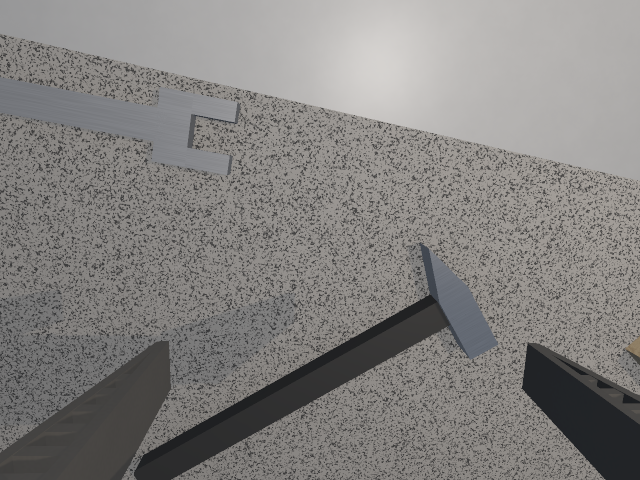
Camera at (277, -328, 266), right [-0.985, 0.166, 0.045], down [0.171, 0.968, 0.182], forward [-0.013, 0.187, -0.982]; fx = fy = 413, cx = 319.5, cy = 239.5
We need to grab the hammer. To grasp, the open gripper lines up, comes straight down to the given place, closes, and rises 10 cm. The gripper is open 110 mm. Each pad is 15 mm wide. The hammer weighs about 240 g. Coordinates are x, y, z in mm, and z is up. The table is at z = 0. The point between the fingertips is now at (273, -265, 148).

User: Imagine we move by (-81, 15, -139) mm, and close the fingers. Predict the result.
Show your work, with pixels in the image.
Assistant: Open fingertips: (367, 260) and (534, 263)
Their height above the table: 10 mm
Way in: clear.
The fingers overlap it by 11 mm from their tips.
Width at the pads: 17 mm
Once gripped, the pads press on it about 15° from head-on.
Weight: about 240 g
Center of mass: (428, 321), 39 mm horizontally from the middle of where it's gripped
The pads can hold that.
Answer: It's held firmly, and lifts cleanly.

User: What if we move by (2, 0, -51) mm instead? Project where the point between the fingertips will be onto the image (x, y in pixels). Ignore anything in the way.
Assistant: (333, 309)

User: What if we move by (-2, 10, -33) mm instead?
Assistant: (348, 347)

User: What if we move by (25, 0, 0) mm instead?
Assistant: (270, 379)
